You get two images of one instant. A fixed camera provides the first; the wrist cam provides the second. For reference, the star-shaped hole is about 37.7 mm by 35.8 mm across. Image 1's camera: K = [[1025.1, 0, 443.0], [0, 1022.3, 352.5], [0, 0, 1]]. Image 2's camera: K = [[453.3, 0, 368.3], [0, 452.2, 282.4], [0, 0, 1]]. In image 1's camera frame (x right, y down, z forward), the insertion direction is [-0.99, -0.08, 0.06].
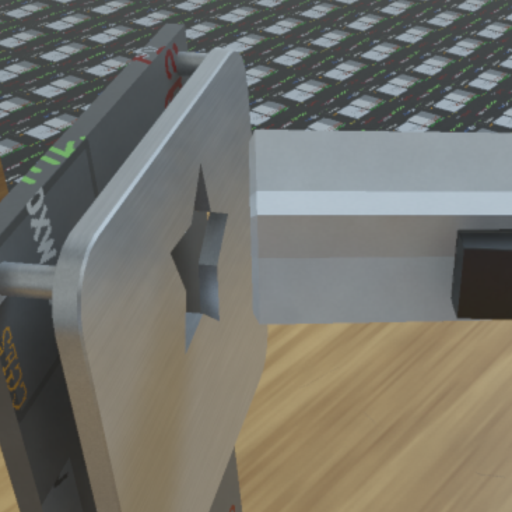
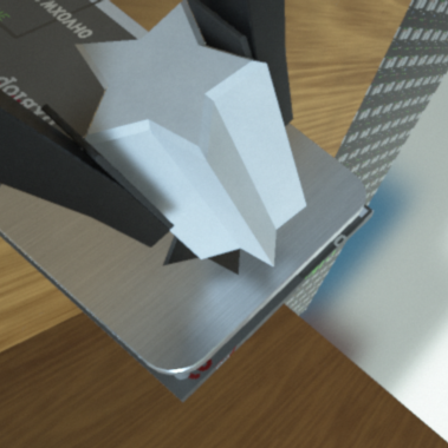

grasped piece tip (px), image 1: (251, 231)
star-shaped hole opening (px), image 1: (202, 261)
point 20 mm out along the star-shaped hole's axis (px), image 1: (301, 269)
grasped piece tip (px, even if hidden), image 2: (247, 218)
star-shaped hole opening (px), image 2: (210, 227)
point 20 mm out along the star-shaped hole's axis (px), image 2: (203, 192)
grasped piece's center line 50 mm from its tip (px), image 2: (187, 120)
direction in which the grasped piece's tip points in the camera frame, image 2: [-0.01, 0.27, 0.96]
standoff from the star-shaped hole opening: 0.012 m
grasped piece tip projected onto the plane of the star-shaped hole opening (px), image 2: (248, 237)
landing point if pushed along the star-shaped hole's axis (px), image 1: (186, 226)
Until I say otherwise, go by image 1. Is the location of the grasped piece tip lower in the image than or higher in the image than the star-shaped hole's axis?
higher
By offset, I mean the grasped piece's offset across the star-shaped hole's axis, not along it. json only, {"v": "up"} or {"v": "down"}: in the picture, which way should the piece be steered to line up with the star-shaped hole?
{"v": "down"}
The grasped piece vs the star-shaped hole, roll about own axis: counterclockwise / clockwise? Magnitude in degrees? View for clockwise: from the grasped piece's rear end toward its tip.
clockwise, 3°
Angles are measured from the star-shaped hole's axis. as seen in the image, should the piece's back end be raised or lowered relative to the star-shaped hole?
it should be lowered.
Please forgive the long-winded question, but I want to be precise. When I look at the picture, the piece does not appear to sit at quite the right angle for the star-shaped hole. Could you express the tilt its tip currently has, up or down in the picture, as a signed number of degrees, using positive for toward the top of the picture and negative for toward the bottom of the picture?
-5°
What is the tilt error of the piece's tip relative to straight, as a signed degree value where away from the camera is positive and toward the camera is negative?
-14°
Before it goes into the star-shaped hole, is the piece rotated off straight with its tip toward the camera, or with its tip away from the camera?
It's rotated with its tip toward the camera.
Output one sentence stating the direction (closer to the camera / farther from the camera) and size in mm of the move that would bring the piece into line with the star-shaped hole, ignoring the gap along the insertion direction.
Move it 11 mm farther from the camera.
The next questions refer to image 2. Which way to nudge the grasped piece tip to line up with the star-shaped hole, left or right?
left
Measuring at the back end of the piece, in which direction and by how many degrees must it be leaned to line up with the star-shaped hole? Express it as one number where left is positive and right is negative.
-13°
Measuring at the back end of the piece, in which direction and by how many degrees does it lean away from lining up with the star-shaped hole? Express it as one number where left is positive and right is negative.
+13°
